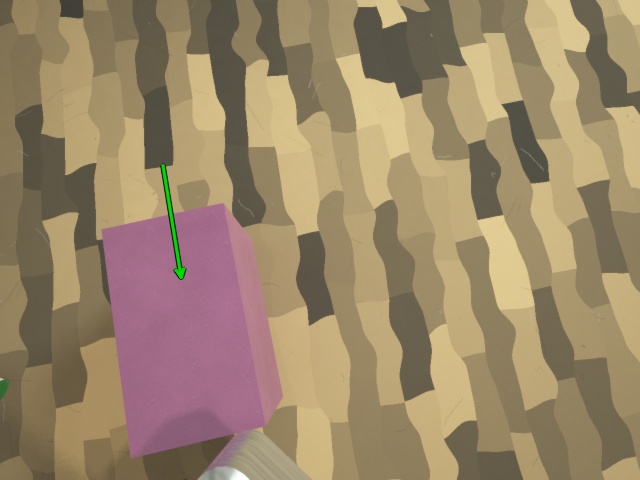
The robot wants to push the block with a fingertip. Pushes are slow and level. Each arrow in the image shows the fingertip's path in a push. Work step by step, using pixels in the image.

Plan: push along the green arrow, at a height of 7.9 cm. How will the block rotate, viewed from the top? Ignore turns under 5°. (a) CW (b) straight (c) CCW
Center of mass: [205, 324]
Path: [163, 165] to [181, 277]
The line of the push goes through the center of mass.
That leaves almost no lever to turn it.
Answer: b
